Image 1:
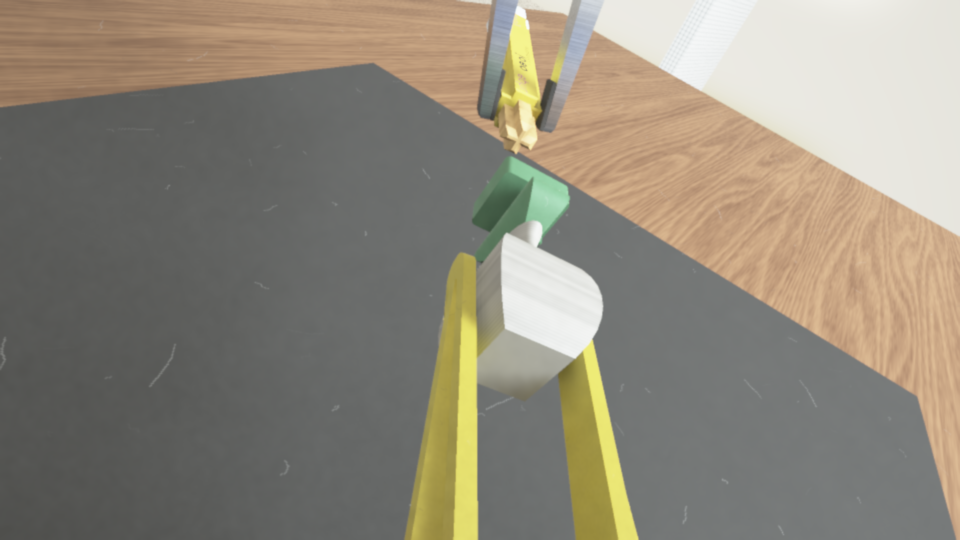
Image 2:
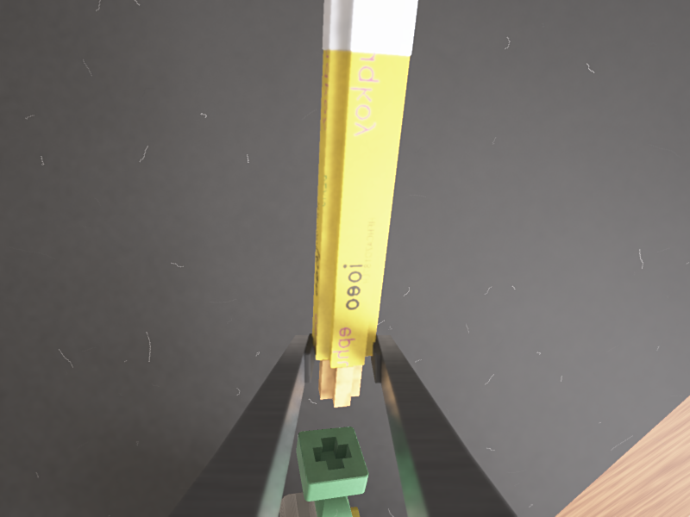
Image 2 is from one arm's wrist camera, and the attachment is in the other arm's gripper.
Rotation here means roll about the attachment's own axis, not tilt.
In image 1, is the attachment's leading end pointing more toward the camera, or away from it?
away

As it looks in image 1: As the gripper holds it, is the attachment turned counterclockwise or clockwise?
clockwise
